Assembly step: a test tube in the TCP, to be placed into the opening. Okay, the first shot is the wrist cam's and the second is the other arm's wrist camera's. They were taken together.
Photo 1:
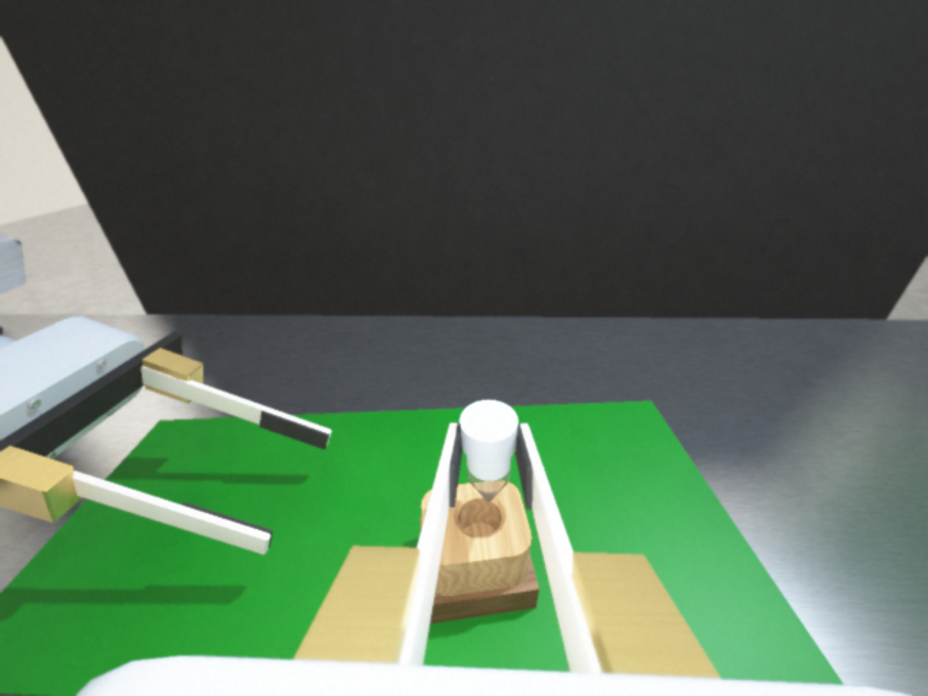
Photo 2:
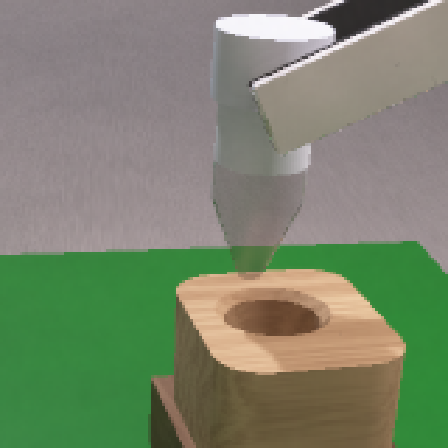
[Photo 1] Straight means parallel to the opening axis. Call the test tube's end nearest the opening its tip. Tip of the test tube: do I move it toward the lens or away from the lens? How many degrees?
Toward the lens, 2°
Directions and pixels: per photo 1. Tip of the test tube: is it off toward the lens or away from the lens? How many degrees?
Away from the lens, 2°
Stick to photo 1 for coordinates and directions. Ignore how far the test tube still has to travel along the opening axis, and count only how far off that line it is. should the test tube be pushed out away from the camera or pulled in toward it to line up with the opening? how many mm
pulled in toward the camera, 5 mm
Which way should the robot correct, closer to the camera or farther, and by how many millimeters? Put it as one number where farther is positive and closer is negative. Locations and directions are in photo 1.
-5 mm
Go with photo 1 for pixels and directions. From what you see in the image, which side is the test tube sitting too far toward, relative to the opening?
The right
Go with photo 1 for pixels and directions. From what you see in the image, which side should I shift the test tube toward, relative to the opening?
The left
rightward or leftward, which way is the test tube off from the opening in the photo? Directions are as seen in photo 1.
rightward
